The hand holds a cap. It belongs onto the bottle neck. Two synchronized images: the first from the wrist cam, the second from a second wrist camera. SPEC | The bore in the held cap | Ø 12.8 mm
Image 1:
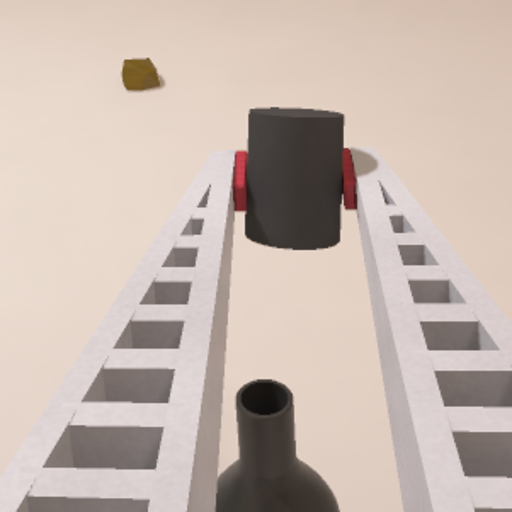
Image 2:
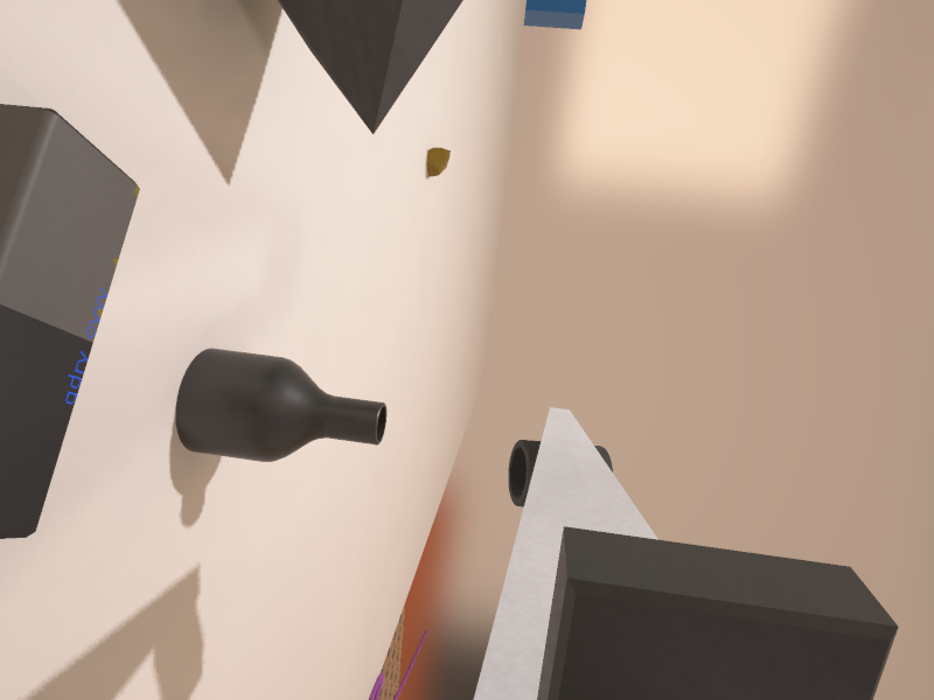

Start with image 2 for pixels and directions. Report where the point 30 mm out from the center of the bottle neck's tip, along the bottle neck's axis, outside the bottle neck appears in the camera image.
(496, 439)

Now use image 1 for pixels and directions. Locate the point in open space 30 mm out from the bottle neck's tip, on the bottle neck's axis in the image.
(256, 259)

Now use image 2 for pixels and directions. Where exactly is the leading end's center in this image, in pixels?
(517, 472)

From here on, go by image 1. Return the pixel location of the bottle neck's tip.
(264, 398)

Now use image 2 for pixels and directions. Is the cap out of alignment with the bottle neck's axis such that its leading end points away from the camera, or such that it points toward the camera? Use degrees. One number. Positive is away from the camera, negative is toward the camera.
-18

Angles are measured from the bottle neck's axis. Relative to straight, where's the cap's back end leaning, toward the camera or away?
It's leaning away from the camera.

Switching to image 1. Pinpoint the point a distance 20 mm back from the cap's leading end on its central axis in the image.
(295, 123)

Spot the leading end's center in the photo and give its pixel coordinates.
(292, 238)

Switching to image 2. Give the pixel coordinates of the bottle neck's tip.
(381, 423)

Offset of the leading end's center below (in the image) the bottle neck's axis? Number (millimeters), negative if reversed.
7.5

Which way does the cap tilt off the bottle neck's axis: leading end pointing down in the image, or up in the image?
down

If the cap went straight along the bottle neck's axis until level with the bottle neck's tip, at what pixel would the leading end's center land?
(376, 452)

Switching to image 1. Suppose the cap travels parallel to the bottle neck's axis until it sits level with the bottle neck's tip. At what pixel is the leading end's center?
(299, 411)

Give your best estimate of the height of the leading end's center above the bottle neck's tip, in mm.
36.4 mm

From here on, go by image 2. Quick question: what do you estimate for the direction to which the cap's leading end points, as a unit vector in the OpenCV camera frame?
[-0.97, -0.11, -0.22]

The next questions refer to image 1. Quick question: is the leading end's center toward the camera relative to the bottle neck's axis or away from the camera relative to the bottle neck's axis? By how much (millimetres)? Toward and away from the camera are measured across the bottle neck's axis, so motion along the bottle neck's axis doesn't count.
toward, 3.6 mm

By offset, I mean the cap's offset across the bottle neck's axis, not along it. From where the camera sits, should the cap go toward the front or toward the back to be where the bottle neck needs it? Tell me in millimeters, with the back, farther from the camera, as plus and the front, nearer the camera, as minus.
+3.6 mm
